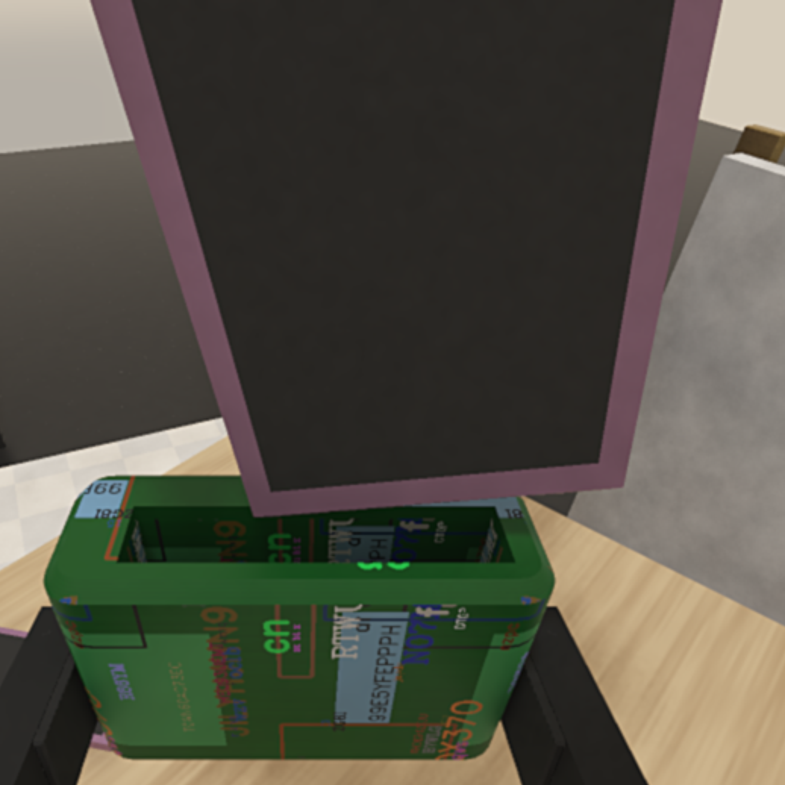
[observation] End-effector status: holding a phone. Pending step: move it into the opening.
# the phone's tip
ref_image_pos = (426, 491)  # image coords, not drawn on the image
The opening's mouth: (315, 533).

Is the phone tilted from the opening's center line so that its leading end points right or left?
right
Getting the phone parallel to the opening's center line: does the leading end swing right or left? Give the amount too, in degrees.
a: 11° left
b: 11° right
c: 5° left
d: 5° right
a
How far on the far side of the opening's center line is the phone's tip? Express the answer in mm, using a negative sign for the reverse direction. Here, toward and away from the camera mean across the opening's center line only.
5.5
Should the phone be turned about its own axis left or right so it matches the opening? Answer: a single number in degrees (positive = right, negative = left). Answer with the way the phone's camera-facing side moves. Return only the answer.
6
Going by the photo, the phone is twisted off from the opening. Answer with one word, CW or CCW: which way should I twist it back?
CCW
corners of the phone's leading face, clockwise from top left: (265, 493), (604, 463), (615, 488), (260, 517)
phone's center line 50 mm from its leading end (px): (397, 52)
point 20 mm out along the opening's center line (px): (318, 411)
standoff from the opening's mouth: 5.2 mm
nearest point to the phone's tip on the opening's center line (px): (315, 505)
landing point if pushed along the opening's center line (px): (421, 518)
